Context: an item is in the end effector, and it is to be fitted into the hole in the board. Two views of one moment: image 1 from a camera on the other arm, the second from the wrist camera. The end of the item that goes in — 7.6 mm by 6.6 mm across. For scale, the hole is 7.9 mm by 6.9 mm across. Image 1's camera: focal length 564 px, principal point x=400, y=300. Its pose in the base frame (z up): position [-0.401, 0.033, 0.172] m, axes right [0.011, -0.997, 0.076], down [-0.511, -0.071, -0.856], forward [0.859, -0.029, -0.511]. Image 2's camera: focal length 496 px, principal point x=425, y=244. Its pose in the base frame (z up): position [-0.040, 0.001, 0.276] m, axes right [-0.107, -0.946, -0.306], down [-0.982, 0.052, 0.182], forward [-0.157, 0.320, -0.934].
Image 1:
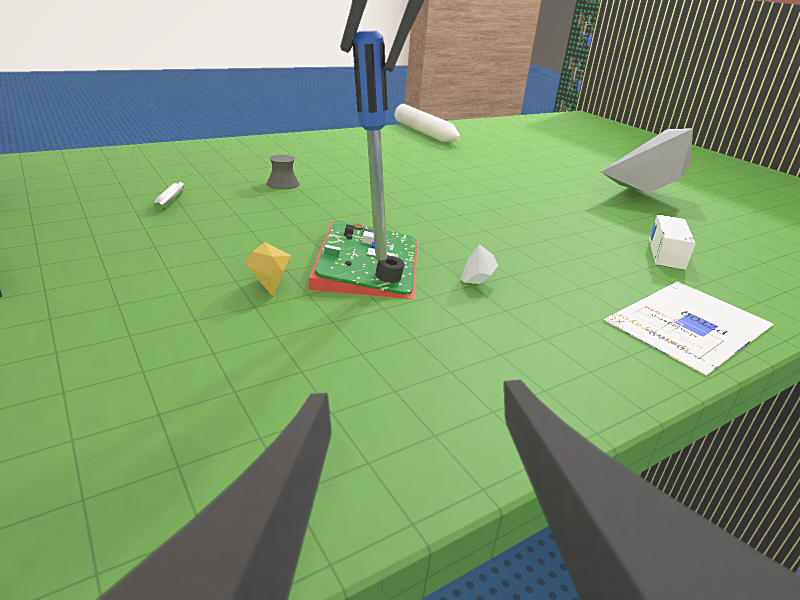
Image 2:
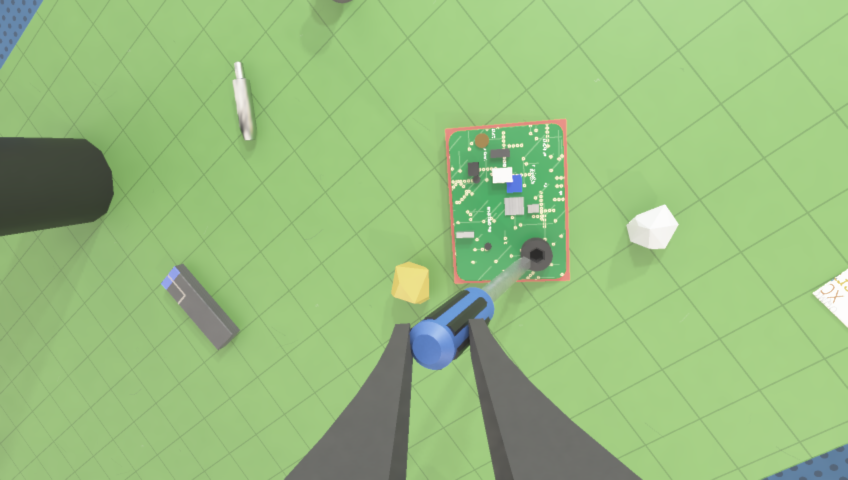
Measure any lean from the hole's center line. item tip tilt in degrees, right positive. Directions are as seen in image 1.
14
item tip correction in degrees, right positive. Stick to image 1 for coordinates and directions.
-14
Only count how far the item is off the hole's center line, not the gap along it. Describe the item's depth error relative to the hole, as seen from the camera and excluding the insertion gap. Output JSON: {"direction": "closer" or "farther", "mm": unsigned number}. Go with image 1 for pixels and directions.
{"direction": "closer", "mm": 3}
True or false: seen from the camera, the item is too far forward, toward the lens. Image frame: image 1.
True
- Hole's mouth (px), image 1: x=391, y=261
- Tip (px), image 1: x=381, y=258
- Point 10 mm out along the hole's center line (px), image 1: x=394, y=247
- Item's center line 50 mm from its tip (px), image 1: x=376, y=177
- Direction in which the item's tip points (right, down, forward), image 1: [0.04, 0.87, 0.50]
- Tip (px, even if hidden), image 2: x=524, y=263
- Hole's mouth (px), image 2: x=536, y=256
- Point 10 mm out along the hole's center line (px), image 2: x=537, y=260
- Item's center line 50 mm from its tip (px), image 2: x=497, y=287
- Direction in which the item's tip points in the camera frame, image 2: [0.41, -0.18, 0.89]
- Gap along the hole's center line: 2 mm
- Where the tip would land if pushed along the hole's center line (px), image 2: x=524, y=262
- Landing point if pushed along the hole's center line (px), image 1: x=380, y=261
